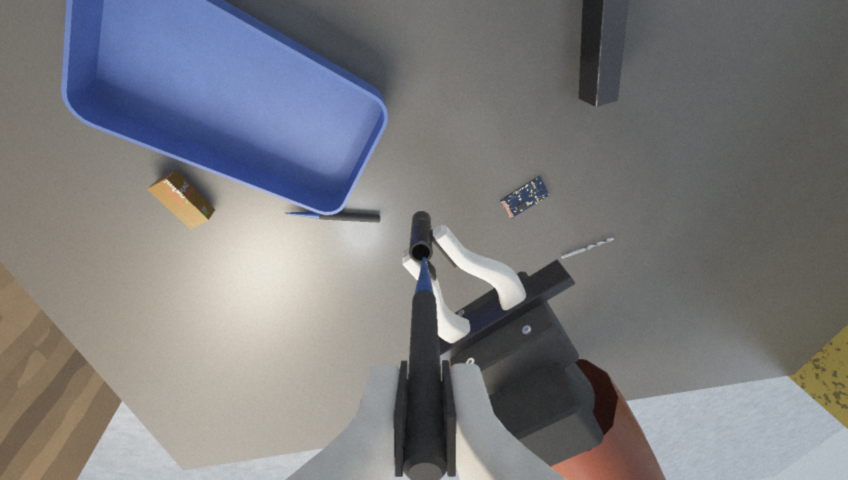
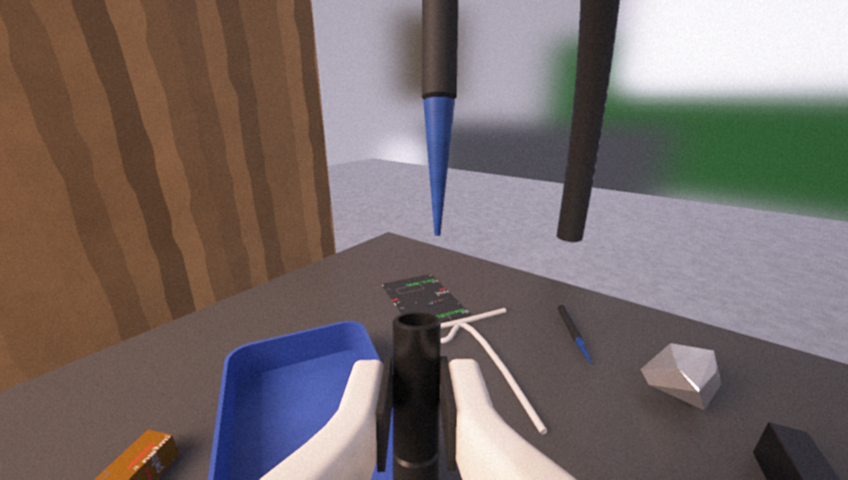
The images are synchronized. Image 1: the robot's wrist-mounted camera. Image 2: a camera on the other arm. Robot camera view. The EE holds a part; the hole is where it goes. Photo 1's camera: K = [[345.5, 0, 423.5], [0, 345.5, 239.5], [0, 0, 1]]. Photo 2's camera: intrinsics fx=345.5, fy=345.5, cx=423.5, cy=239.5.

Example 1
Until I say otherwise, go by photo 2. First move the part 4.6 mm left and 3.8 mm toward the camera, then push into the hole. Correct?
Yes. It's already straight, so go ahead.

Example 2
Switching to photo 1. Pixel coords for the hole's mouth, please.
[420, 252]

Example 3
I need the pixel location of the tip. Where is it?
[424, 258]

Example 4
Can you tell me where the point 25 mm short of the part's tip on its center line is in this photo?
[424, 290]

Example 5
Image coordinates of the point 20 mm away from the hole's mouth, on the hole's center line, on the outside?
[420, 272]

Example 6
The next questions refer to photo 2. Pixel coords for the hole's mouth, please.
[416, 319]

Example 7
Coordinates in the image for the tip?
[437, 235]

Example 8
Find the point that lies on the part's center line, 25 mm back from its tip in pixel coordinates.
[438, 125]

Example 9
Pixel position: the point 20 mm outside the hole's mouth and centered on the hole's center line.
[417, 232]

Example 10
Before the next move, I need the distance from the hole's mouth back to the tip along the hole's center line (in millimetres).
18.9

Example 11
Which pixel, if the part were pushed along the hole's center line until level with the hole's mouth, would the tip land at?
[436, 314]

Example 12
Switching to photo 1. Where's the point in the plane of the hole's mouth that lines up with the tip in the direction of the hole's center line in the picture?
[424, 241]
